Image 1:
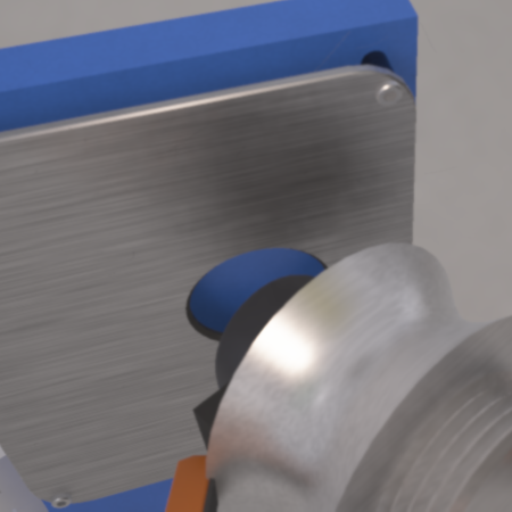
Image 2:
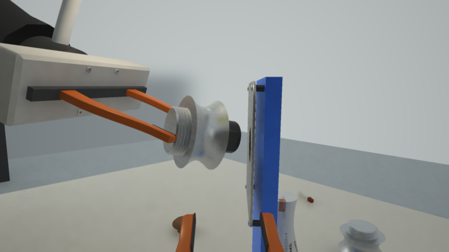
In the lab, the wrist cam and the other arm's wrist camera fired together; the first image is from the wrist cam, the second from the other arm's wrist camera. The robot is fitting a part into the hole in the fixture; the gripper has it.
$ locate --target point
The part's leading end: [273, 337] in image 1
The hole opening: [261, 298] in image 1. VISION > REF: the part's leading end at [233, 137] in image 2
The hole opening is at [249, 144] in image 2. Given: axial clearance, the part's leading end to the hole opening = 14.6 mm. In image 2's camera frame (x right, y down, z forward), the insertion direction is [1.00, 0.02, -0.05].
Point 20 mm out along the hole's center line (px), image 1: [281, 380]
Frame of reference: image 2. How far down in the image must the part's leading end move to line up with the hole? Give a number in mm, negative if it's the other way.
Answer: 6.3
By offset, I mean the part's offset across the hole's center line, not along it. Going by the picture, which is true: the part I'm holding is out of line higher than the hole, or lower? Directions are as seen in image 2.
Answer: higher
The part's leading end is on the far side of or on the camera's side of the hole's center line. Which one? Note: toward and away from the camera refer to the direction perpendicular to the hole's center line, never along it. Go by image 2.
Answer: Camera's side
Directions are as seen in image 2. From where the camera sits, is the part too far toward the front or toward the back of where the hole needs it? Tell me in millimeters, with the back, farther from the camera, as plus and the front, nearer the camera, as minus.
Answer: -1.3 mm
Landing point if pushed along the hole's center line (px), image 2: [250, 137]
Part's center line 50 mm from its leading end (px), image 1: [475, 494]
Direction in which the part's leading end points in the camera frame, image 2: [0.88, 0.12, 0.45]
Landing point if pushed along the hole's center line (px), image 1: [258, 279]
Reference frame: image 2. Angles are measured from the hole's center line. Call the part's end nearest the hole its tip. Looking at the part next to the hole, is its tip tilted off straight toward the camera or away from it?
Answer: Its tip is tilted off away from the camera.
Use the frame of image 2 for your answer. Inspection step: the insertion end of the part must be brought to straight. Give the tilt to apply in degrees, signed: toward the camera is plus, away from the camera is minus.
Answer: 30°
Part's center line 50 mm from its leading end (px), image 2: [177, 131]
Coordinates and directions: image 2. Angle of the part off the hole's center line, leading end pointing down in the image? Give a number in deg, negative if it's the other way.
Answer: 4
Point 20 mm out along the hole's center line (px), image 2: [226, 144]
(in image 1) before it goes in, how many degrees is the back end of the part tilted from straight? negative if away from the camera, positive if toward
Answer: +9°
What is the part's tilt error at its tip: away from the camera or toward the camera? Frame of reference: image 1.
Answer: The tip is off by 9° away from the camera.
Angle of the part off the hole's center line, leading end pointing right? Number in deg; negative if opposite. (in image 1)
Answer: -29
